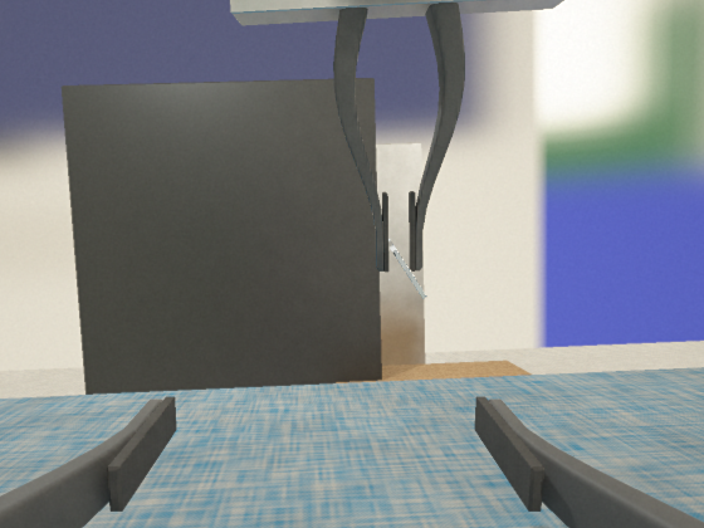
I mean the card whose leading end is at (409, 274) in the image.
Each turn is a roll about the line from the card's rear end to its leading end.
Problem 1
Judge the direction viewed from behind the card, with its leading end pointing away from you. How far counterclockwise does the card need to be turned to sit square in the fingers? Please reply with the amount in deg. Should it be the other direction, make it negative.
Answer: +32

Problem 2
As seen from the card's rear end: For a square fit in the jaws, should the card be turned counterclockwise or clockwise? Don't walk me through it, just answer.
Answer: Counterclockwise

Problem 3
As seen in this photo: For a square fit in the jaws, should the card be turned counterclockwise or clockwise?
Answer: Clockwise

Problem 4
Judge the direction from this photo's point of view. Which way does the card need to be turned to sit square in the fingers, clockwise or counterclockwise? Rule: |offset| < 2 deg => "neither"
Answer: Clockwise
